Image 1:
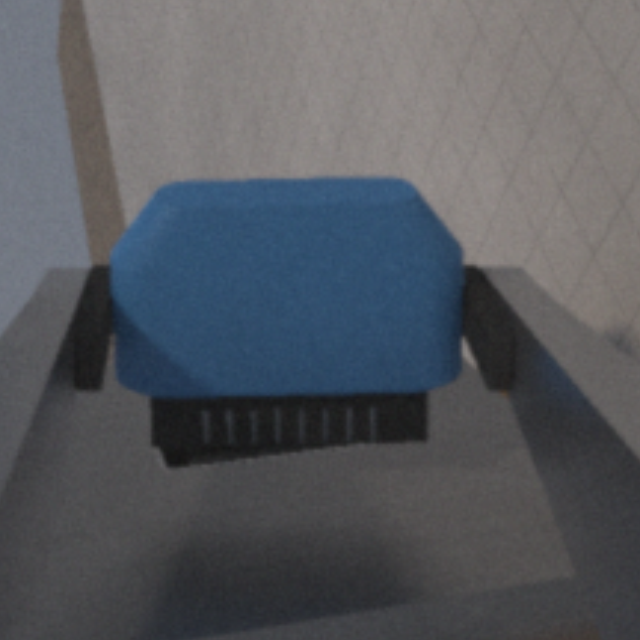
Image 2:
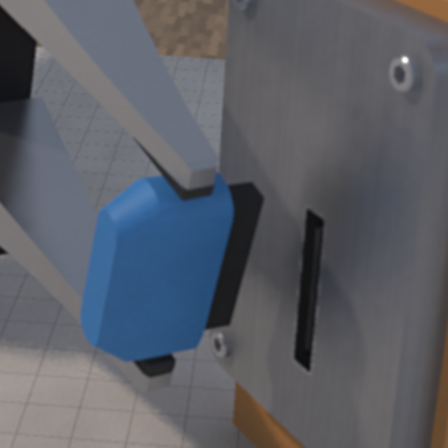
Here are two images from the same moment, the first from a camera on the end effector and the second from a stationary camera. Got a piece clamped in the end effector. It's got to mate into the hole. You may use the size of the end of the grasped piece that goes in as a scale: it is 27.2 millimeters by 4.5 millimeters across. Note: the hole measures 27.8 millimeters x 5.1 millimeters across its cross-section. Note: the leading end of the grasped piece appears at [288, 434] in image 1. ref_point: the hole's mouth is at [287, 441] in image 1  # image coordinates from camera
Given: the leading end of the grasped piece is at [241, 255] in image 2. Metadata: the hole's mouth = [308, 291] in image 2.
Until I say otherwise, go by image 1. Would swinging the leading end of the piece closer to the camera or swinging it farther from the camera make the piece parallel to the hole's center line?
Closer
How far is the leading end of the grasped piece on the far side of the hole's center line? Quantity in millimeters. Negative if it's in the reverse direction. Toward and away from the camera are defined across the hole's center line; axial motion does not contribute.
-11
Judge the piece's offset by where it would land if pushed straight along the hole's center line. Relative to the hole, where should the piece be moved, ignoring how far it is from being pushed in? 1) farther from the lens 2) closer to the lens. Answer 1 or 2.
1
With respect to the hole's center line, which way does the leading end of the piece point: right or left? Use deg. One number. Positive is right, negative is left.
1
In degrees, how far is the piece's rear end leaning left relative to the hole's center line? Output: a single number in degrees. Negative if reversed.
1
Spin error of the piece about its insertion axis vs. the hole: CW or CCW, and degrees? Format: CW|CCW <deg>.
CW 14
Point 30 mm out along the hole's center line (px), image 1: [289, 175]
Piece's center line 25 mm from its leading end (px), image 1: [285, 196]
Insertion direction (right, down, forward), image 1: [0.00, 0.99, 0.16]
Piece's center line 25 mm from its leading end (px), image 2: [100, 278]
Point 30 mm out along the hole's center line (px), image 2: [142, 332]
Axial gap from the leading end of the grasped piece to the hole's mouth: 7 mm
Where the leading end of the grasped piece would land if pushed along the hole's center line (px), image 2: [275, 248]
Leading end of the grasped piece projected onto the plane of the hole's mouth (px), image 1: [287, 495]
